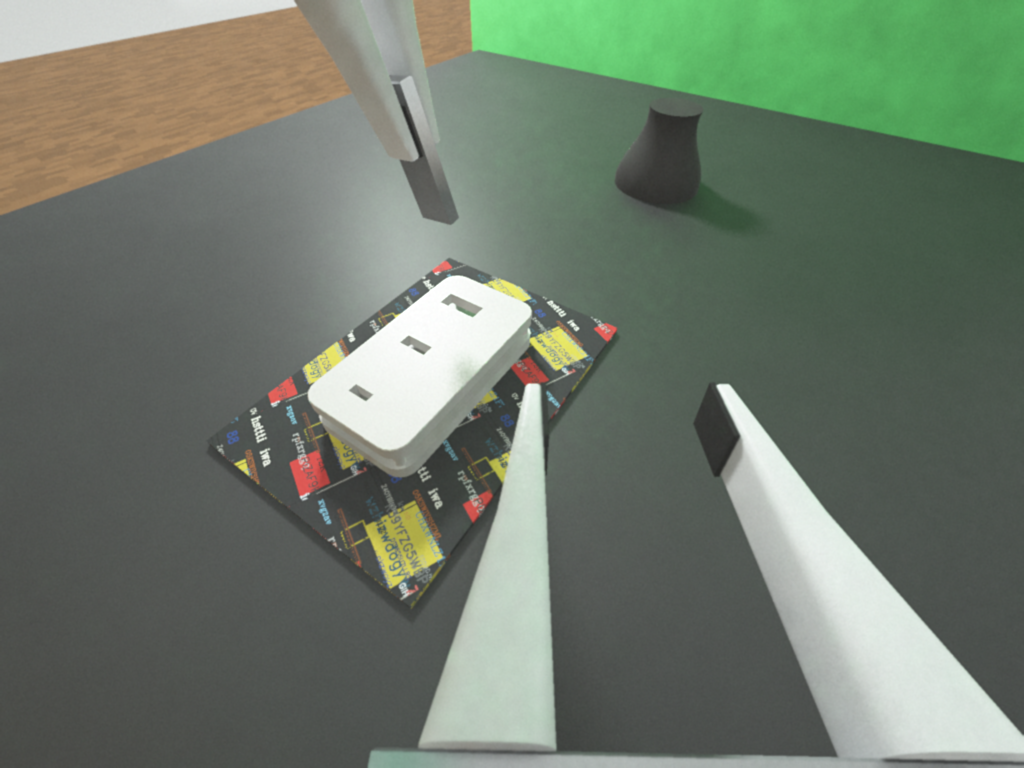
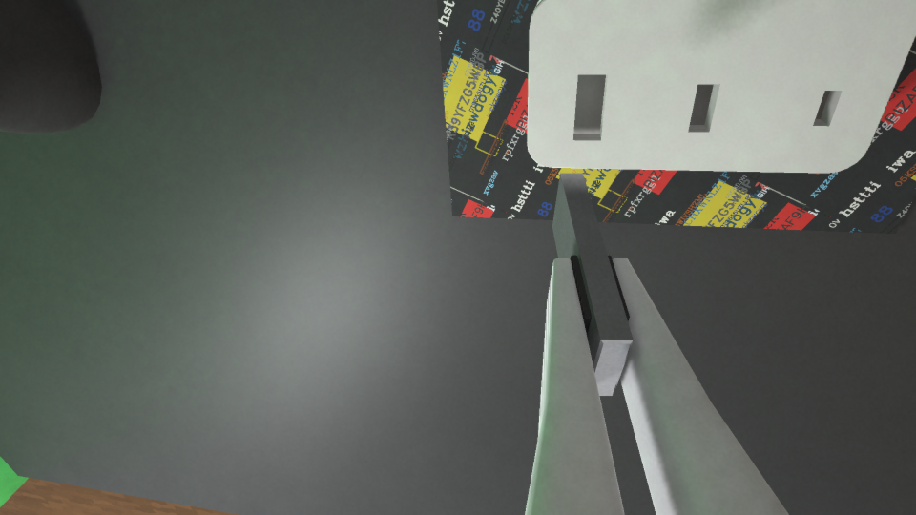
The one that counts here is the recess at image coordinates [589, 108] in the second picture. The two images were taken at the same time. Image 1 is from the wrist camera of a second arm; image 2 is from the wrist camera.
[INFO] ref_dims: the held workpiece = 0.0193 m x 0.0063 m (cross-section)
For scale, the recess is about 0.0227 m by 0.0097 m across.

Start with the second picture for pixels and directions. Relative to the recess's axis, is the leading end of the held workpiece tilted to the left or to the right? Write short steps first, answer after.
Leading end at (566, 199)
50 mm back along its center line: (599, 334)
If it were straight, that would be at (566, 308)
The difference has a component of 31.5 px to the right
At about 4.8 px/mm, that's 31.5 / 4.8 = 6.6 mm
Its rear end leans asin(6.6 / 50) = 8° that way, so its leading end points to the left
=> Left
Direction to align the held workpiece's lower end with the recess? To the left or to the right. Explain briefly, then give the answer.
Leading end at (566, 199), recess at (589, 108)
Gap along the axis ≈ 42.5 mm
Pushed straight in, it lands at (566, 146)
Its miss has a component of 24.9 px to the left
Scale that way ≈ 2.92 px/mm
Offset = 24.9 / 2.92 = 8.5 mm
=> Right
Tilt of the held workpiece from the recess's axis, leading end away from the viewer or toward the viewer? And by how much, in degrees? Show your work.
If it were straight, the held workpiece would be seen about 27° from end-on
It's seen about 37° from end-on
Its rear end leans 37 - 27 = 10° away from the viewer, so its leading end points toward the viewer
=> Toward, 10°
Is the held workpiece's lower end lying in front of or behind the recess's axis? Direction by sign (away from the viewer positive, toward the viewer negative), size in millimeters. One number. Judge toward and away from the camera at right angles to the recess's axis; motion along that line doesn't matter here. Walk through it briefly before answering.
The second picture: leading end at (566, 199), recess at (589, 108)
The first picture: leading end at (441, 218), recess at (461, 305)
Let g be the gap along the axis, d the offset away from the second picture's camera, and s the offset to the right in the second picture
s ≈ -8.5 mm
In the second picture it looks 24.2 mm out along the axis: 0.3 g + 0.95 d + 0.07 s = 24.2
In the first picture it looks 41.9 mm out along the axis: 0.77 g + 0.36 d - 0.52 s = 41.9
Solving: g = 42.8 mm, d = 12.6 mm
=> 12.6
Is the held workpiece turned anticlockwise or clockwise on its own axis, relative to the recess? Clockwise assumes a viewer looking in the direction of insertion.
Clockwise
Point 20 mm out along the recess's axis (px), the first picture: (458, 274)
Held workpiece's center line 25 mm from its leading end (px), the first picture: (422, 167)
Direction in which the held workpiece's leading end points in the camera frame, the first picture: [0.20, 0.60, 0.78]
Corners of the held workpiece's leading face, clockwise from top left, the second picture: (561, 173), (580, 173), (570, 224), (554, 224)
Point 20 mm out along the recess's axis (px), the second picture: (592, 128)
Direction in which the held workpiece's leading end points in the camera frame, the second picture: [0.02, -0.68, 0.74]
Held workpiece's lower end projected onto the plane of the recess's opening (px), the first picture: (449, 289)
